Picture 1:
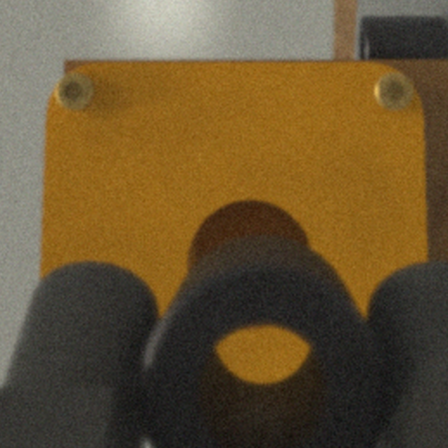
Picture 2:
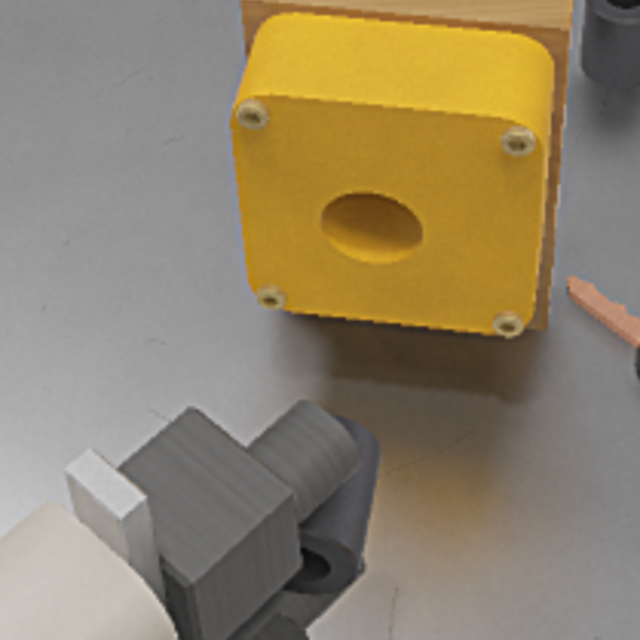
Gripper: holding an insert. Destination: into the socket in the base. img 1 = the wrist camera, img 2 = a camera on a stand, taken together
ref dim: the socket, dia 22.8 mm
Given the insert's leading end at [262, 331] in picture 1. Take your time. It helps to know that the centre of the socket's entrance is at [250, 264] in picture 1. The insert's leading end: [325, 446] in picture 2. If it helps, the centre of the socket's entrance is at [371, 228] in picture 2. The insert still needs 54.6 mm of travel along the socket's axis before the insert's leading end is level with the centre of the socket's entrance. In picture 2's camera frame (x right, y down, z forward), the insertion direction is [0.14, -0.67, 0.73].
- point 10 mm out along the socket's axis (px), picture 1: [249, 273]
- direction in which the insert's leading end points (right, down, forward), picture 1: [0.00, 0.15, 0.99]
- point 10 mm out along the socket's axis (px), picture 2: [363, 263]
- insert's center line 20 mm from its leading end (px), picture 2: [305, 536]
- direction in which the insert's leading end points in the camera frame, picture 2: [0.14, -0.67, 0.73]
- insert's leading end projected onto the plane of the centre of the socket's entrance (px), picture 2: [370, 235]
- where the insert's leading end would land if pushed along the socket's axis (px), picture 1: [262, 265]
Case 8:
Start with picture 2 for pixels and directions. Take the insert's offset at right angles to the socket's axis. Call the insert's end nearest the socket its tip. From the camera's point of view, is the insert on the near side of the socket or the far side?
The far side.
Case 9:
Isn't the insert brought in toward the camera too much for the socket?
No
